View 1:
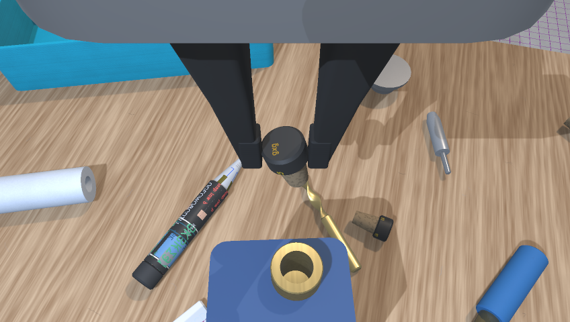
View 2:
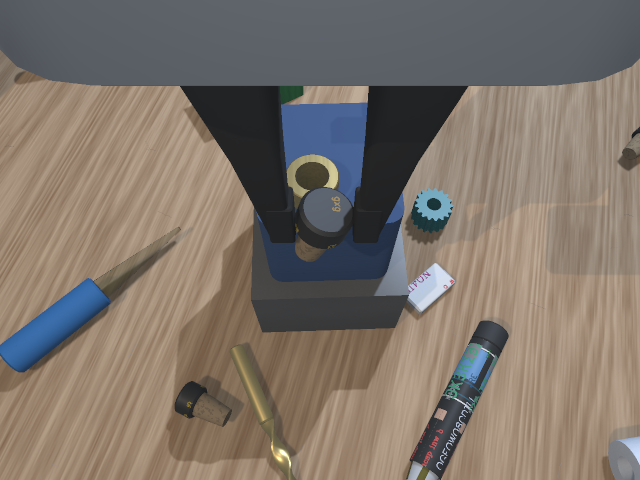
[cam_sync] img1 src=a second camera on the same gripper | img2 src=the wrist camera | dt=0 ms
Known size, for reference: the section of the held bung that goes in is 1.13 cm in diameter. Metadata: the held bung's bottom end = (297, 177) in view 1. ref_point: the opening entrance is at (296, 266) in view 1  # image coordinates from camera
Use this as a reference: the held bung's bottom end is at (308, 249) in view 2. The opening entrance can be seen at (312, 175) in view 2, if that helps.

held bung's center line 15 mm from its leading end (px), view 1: (288, 158)
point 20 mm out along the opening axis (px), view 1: (298, 247)
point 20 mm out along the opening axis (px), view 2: (311, 141)
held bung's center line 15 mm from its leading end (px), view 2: (319, 226)
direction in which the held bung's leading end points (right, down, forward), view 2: [-0.24, 0.46, 0.85]
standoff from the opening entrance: 8.0 mm
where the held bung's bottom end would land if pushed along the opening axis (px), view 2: (309, 259)
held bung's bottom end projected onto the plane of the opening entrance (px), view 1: (297, 187)
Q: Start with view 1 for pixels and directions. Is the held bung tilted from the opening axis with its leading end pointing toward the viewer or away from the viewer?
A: away
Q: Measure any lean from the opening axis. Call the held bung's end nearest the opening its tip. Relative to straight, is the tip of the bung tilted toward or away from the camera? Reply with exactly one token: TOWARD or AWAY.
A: AWAY
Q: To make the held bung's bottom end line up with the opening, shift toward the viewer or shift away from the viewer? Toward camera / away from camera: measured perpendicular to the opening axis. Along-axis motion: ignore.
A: toward
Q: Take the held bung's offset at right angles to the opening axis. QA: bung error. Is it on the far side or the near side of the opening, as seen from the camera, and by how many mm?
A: Far side, 32.8 mm
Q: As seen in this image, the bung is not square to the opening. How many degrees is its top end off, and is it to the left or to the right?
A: 14 degrees, to the left
